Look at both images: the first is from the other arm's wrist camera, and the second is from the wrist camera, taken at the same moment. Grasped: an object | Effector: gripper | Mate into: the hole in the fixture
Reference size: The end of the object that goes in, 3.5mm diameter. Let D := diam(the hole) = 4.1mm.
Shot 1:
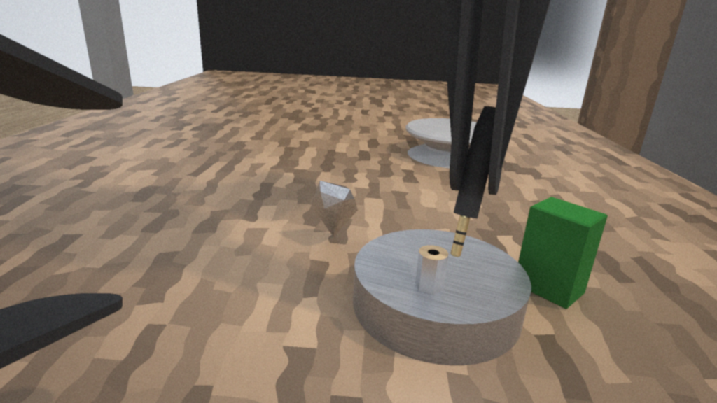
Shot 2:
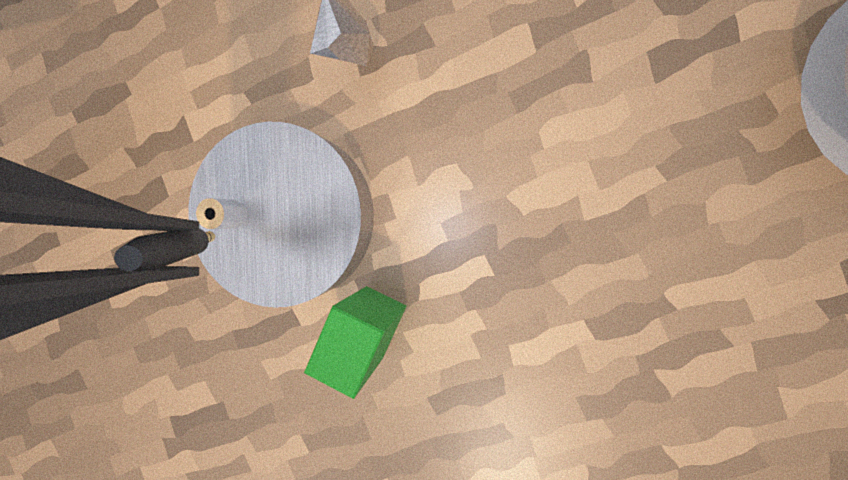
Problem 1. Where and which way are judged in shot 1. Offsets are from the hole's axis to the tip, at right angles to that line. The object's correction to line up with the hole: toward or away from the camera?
Away

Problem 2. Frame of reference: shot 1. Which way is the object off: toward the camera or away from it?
Toward the camera, 1 mm.

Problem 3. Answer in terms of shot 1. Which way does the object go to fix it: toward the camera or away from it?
Away from the camera, 1 mm.

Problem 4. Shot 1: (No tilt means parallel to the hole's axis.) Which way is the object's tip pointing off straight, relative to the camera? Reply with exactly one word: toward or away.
toward

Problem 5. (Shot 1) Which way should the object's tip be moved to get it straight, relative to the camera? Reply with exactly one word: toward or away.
away

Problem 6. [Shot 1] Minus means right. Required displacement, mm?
7 mm

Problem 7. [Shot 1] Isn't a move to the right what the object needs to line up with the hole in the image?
No

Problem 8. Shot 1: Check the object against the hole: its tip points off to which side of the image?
Left

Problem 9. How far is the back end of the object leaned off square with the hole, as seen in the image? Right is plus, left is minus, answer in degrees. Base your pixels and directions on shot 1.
6°

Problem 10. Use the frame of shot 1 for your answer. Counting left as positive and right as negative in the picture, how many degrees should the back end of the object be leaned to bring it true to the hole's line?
6°
